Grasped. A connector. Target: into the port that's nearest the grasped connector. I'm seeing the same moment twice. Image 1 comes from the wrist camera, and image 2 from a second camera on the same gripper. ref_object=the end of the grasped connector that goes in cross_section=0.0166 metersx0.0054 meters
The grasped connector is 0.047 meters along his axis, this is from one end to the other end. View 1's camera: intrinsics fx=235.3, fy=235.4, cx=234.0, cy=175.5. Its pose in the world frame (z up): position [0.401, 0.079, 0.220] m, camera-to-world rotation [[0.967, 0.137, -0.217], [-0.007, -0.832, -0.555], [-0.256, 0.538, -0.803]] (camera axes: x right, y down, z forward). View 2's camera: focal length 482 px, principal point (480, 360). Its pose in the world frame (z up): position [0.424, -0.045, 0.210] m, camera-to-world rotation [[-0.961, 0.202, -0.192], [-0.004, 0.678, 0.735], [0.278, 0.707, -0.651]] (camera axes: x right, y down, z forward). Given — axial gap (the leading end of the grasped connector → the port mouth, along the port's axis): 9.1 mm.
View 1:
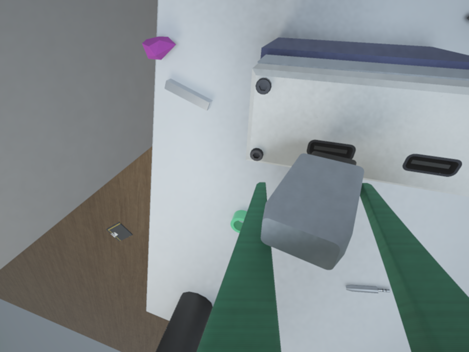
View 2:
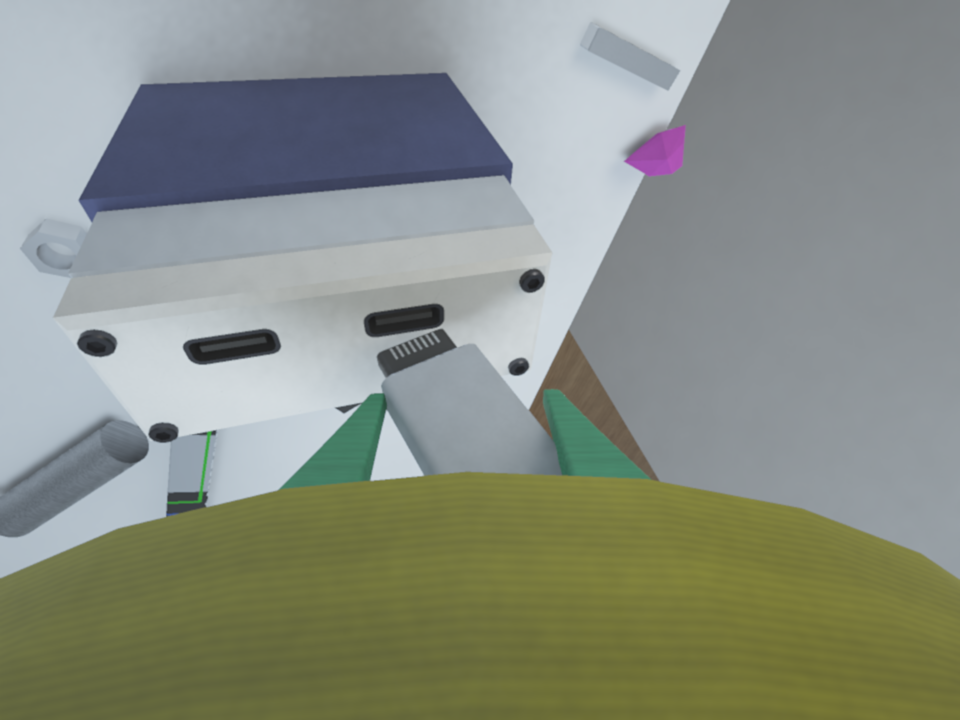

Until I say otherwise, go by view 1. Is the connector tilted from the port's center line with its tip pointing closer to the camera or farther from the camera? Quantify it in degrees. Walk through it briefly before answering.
Tip at (332, 161)
30 mm back along its center line: (313, 204)
If it were straight, that would be at (340, 211)
The difference has a component of 8.2 px closer to the camera
At about 2.68 px/mm, that's 8.2 / 2.68 = 3.1 mm
Its back end leans asin(3.1 / 30) = 6° that way, so its tip points farther from the camera
Answer: farther, 6°

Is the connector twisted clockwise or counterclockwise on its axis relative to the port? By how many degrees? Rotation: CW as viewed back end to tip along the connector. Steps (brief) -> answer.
Across its tip, its midline runs from (311, 156) to (355, 166)
Matched to the port, that would run from (311, 155) to (355, 167)
So it's rolled about 2° counterclockwise
Answer: counterclockwise, 2°

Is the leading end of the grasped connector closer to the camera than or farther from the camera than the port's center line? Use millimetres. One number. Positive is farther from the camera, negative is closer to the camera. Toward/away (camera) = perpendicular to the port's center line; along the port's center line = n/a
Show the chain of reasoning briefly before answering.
View 1: tip at (332, 161), port at (330, 150)
View 2: tip at (411, 347), port at (405, 320)
Let g be the gap along the axis, d the offset away from view 1's camera, and s the offset to the right in view 1
s ≈ 0.1 mm
In view 1 it looks 4.2 mm out along the axis: 0.46 g + 0.89 d = 4.2
In view 2 it looks 6.1 mm out along the axis: 0.67 g - 0.72 d + 0.18 s = 6.1
Solving: g = 9.1 mm, d = 0.0 mm
Answer: 0.0

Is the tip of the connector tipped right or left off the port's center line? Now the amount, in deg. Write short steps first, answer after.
Tip at (332, 161)
30 mm back along its center line: (313, 204)
If it were straight, that would be at (340, 211)
The difference has a component of 25.2 px left
At about 3.64 px/mm, that's 25.2 / 3.64 = 6.9 mm
Its back end leans asin(6.9 / 30) = 13° that way, so its tip points right
Answer: right, 13°
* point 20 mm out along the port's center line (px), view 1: (334, 176)
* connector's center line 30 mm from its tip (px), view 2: (479, 447)
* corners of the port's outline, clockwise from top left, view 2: (367, 316), (439, 305), (440, 324), (370, 335)
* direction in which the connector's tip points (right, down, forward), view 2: [-0.51, -0.65, 0.57]
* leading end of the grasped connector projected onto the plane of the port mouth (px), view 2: (404, 320)
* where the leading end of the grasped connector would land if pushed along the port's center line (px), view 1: (330, 150)
